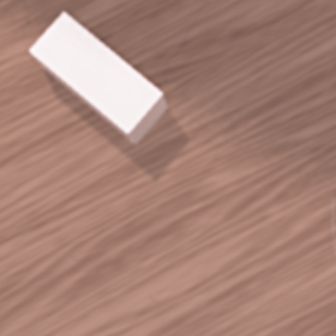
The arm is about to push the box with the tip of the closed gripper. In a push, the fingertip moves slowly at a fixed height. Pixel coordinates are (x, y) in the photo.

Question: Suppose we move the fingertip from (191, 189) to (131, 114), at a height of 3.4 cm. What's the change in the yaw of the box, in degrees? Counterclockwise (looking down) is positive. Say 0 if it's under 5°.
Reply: 0
